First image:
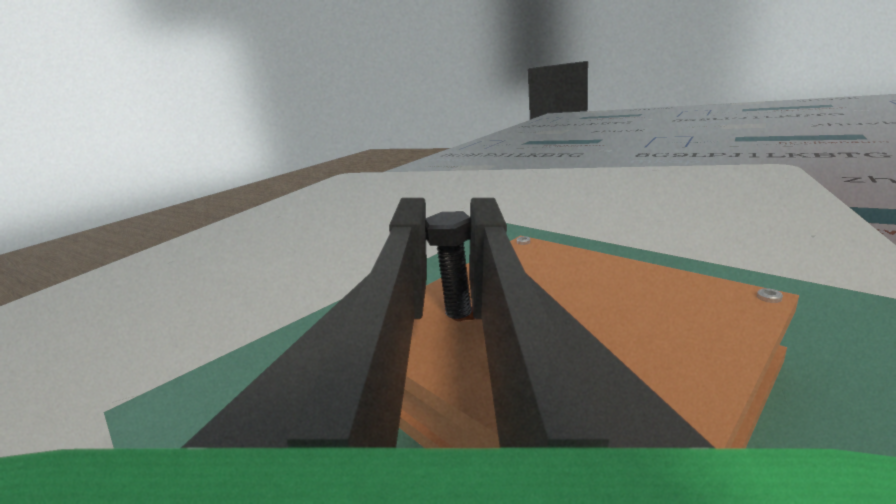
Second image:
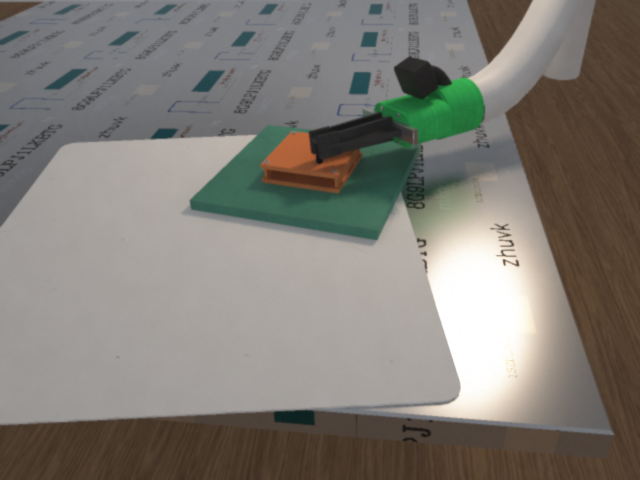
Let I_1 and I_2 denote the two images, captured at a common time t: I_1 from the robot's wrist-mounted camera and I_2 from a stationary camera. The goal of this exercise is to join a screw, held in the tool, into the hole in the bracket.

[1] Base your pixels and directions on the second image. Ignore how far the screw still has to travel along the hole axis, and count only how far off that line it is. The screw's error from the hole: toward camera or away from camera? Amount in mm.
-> Toward camera, 2 mm.

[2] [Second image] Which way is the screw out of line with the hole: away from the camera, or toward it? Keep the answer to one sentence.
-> It is out of line toward the camera.

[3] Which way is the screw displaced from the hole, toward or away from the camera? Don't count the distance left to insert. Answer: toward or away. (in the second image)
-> toward
